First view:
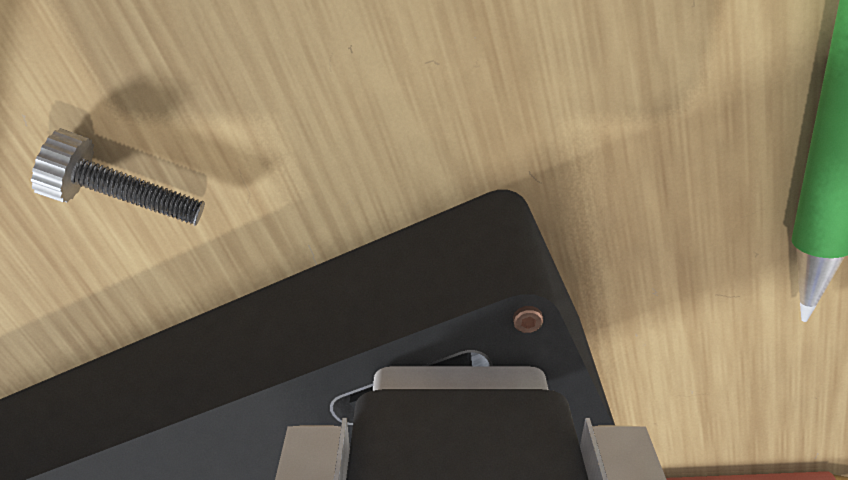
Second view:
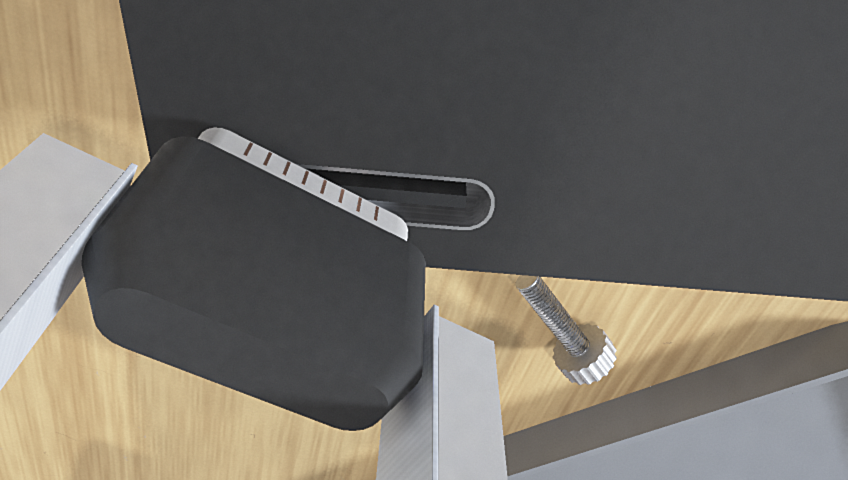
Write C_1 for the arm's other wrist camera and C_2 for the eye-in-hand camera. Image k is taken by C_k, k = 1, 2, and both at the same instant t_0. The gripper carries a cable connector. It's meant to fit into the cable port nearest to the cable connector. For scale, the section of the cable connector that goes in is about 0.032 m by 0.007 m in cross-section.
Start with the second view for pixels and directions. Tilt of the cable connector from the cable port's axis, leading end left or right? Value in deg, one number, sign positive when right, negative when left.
0
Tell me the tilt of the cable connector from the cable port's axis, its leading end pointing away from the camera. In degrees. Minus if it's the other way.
0
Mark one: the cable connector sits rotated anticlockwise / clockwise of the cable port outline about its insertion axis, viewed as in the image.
clockwise
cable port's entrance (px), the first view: (409, 389)
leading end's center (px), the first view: (459, 379)
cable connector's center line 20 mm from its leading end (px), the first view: (465, 470)
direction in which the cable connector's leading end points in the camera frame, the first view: [0.00, -0.53, 0.85]
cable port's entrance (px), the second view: (378, 197)
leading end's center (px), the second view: (306, 192)
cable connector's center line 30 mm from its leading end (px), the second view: (255, 345)
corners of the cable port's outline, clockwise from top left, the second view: (264, 164), (493, 184), (485, 228), (267, 210)
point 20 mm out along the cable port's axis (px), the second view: (364, 287)
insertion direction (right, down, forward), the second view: [0.02, -0.59, 0.81]
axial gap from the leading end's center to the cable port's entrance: 0.0013 m
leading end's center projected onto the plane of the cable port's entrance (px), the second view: (308, 187)
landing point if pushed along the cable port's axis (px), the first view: (459, 374)
